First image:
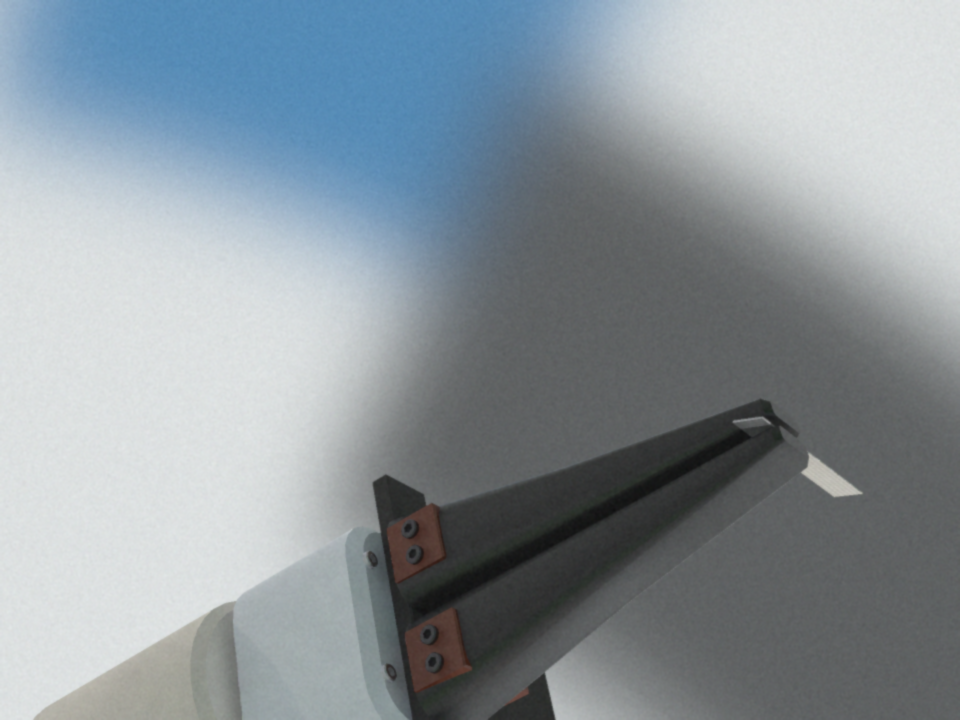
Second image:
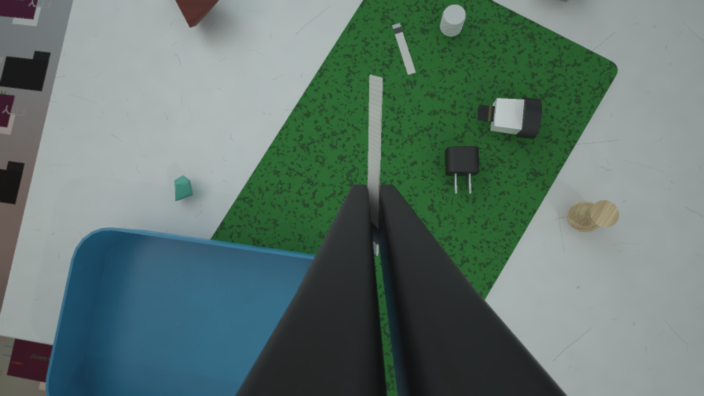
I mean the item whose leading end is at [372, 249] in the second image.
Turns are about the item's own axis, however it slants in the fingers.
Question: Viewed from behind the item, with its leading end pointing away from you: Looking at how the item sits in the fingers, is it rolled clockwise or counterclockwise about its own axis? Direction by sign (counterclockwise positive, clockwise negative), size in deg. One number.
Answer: +22
